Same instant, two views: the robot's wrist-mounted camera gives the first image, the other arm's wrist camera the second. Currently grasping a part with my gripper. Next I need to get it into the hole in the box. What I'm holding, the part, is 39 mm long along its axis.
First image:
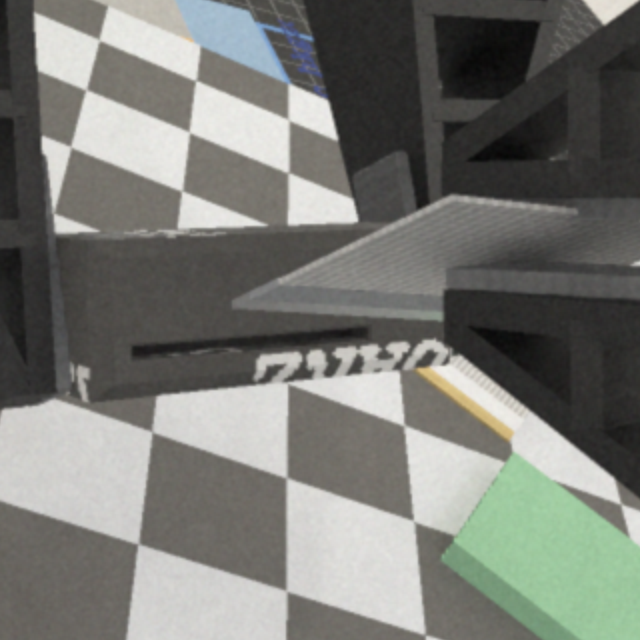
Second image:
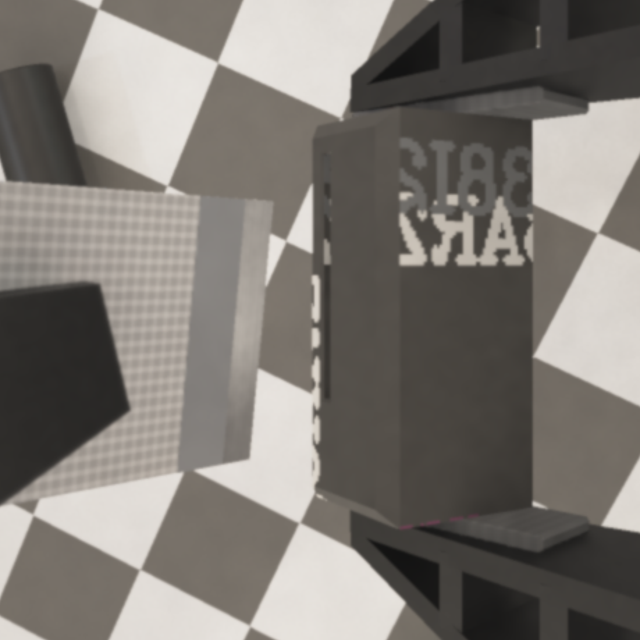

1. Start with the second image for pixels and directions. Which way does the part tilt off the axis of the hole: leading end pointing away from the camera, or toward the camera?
away
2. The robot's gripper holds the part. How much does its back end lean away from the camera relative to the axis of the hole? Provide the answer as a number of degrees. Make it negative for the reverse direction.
-16.0
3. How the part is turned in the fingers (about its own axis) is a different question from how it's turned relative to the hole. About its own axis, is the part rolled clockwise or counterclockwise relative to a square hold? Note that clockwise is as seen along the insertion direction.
clockwise
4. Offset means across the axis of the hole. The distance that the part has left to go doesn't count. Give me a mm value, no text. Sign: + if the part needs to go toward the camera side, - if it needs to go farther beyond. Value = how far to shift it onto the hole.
-4
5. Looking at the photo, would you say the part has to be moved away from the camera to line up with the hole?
Yes
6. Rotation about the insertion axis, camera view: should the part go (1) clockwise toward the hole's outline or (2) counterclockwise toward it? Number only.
2
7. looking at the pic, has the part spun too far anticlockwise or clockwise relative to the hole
clockwise
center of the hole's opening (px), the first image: [256, 343]
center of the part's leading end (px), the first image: [355, 311]
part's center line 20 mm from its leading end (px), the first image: [466, 267]
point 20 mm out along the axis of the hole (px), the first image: [356, 363]
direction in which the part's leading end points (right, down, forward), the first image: [-0.50, 0.27, 0.82]
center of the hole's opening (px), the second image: [325, 276]
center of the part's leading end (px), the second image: [258, 331]
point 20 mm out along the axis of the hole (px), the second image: [164, 277]
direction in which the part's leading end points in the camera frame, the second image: [0.71, 0.01, 0.71]
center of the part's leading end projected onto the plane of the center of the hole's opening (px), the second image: [343, 327]
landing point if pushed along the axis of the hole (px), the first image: [303, 304]
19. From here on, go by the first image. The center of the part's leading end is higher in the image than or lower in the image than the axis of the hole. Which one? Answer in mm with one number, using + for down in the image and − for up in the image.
-5
